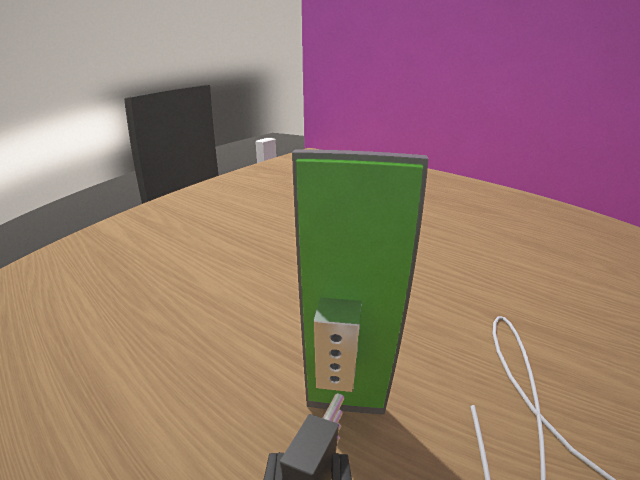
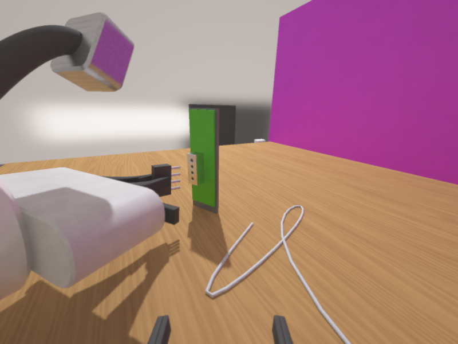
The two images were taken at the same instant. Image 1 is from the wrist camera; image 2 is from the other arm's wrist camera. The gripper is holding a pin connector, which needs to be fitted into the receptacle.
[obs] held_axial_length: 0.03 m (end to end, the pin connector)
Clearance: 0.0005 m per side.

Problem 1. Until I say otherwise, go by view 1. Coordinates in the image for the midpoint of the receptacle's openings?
(335, 360)

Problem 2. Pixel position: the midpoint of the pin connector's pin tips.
(337, 418)

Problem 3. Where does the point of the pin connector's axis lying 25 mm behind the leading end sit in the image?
(305, 478)

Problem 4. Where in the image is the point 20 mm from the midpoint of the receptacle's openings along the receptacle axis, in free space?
(327, 403)

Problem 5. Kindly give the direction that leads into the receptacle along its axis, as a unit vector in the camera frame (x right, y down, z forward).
[0.16, -0.47, 0.87]

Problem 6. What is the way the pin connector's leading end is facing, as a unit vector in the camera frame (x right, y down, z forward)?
[0.40, -0.36, 0.84]

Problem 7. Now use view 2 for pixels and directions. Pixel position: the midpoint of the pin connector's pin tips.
(179, 177)

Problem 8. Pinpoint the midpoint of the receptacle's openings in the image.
(192, 169)

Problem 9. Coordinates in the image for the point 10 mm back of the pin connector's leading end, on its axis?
(171, 178)

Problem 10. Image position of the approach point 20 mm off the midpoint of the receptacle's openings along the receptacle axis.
(180, 173)

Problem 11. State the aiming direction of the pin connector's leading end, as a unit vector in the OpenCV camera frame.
[0.72, -0.12, 0.68]

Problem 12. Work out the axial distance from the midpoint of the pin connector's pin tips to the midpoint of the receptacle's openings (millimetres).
24.5 mm

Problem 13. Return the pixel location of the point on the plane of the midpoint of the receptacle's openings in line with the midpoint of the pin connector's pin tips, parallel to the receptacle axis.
(194, 172)

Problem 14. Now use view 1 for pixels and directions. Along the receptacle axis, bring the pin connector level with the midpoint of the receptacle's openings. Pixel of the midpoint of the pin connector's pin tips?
(345, 365)

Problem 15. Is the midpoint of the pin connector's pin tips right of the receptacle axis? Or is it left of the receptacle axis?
Right

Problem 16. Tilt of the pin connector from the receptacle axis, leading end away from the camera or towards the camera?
Away

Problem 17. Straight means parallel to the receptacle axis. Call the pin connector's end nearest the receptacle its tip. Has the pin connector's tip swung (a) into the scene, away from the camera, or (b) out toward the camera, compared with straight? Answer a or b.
a

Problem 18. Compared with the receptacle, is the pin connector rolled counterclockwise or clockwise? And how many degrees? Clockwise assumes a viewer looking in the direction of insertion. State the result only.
0°

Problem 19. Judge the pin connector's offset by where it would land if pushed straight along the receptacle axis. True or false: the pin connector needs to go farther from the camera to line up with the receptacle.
False

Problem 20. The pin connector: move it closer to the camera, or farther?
Closer

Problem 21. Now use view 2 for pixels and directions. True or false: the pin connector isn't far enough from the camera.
True

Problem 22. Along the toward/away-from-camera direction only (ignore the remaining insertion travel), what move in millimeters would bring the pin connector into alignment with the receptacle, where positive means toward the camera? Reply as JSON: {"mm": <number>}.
{"mm": -2.8}
